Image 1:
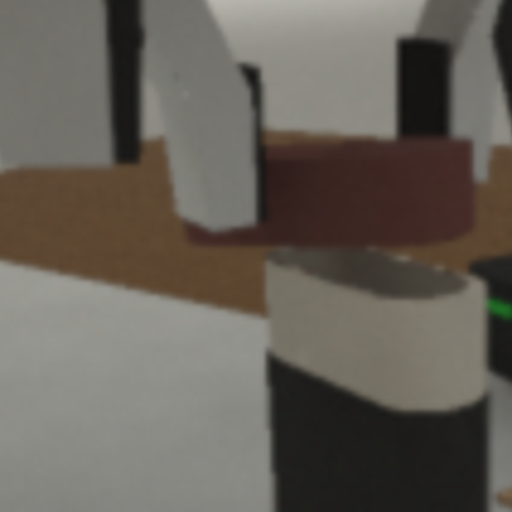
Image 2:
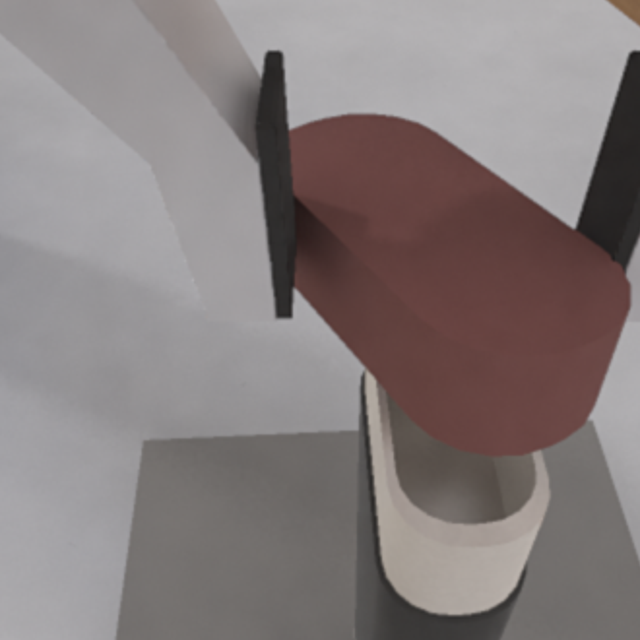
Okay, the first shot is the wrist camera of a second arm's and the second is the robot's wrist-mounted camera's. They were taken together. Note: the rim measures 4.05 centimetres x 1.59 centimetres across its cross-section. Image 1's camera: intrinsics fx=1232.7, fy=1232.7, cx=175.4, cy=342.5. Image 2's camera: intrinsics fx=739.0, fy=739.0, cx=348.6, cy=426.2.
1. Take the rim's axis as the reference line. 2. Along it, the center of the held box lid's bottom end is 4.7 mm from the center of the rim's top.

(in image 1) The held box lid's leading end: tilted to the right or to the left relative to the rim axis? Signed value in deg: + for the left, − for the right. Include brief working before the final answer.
Leading end at [325, 234]
10 mm back along its center line: [319, 166]
If it were straight, that would be at [322, 167]
The difference has a component of 2.7 px to the left
At about 6.98 px/mm, that's 2.7 / 6.98 = 0.4 mm
Its rear end leans asin(0.4 / 10) = 2° that way, so its leading end points to the right
Answer: -2
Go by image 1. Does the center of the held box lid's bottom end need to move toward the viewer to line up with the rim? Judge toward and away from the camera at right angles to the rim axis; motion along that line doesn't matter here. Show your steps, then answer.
Image 1: leading end at [325, 234], rim at [367, 269]
Image 2: leading end at [420, 312], rim at [449, 382]
Let g be the gap along the axis, d the offset away from image 1's camera, and s the offset to the right in image 1
s ≈ -6.0 mm
In image 1 it looks 5.4 mm out along the axis: 0.96 g + 0.26 d = 5.4
In image 2 it looks 7.1 mm out along the axis: 0.67 g + 0.7 d - 0.26 s = 7.1
Solving: g = 4.7 mm, d = 3.4 mm
Answer: Yes
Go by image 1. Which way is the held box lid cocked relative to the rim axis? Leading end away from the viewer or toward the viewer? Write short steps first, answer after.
If it were straight, the held box lid would be seen about 76° from end-on
It's seen about 80° from end-on
Its rear end leans 80 - 76 = 4° away from the viewer, so its leading end points toward the viewer
Answer: Toward
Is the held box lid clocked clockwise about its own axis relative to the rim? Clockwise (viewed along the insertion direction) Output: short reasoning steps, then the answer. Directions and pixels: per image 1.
Across its leading end, its midline runs from [199, 234] to [469, 234]
Matched to the rim, that would run from [245, 222] to [422, 249]
So it's rolled about 27° anticlockwise
Answer: No
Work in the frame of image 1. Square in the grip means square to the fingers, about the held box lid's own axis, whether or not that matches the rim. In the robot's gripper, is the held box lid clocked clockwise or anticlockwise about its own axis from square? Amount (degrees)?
Anticlockwise, 31 degrees
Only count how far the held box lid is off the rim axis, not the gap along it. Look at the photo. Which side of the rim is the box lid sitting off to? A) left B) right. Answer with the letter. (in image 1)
A
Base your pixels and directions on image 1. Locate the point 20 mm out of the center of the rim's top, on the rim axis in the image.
[363, 131]
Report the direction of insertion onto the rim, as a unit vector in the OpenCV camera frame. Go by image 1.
[0.08, 0.95, 0.31]
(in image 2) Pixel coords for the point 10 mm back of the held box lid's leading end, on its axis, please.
[427, 232]
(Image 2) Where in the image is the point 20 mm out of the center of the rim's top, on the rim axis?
[474, 231]
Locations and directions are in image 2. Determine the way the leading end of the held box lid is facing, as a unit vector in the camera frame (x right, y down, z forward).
[-0.01, 0.67, 0.74]
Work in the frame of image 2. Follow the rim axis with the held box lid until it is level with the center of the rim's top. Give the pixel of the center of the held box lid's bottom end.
[416, 342]
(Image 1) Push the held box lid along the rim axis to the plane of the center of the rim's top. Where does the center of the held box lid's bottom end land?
[326, 265]
